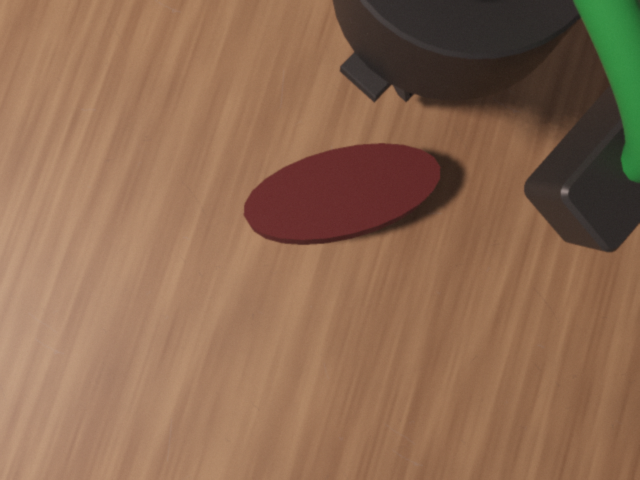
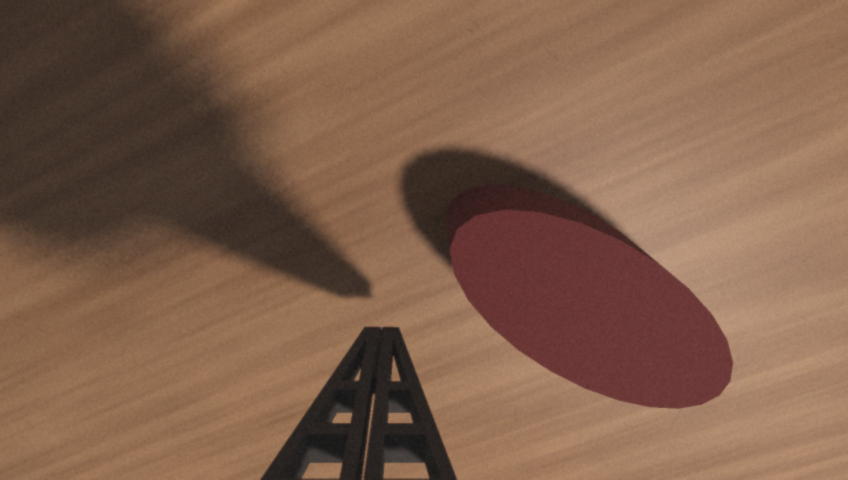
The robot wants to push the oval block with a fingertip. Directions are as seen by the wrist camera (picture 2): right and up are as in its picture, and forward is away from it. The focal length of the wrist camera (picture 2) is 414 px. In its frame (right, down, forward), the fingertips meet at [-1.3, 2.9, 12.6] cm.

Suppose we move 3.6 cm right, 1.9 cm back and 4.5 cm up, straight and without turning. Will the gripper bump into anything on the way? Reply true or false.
true
